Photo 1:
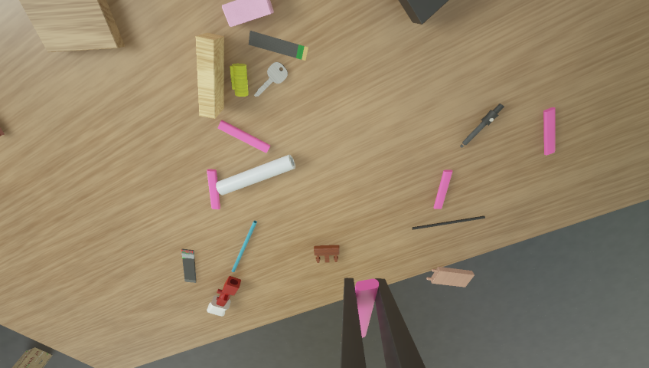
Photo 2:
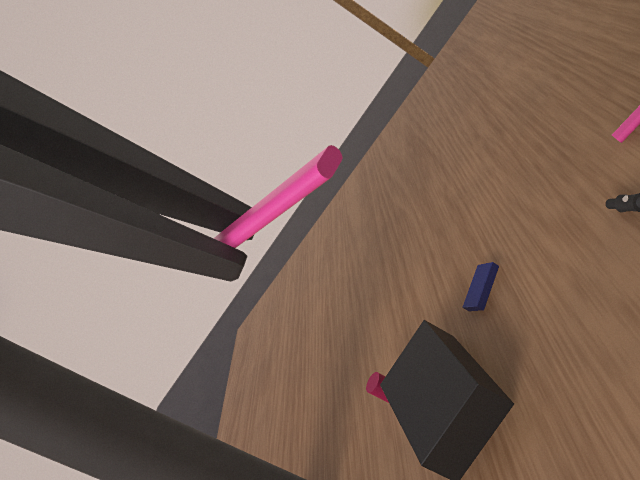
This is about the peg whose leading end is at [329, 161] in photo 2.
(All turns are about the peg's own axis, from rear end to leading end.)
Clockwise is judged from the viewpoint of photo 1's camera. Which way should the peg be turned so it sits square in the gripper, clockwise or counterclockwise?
Clockwise

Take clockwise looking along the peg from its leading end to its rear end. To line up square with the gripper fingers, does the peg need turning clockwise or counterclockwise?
Counterclockwise

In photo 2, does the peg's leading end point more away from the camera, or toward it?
Toward
